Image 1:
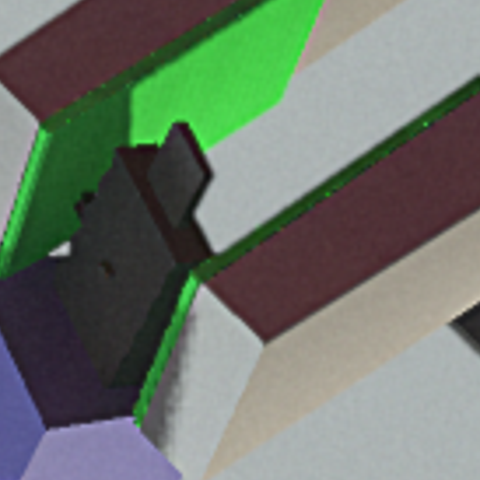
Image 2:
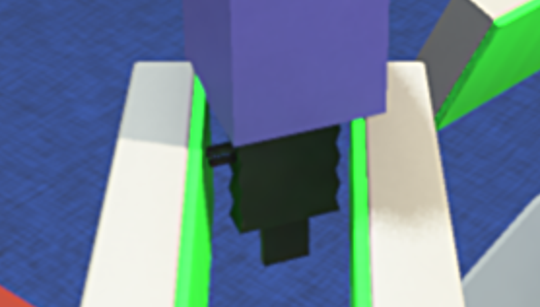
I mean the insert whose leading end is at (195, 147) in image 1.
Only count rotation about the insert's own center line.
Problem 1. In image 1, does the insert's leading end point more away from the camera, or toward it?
toward
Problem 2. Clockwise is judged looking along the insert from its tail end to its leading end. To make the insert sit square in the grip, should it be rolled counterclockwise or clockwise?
clockwise
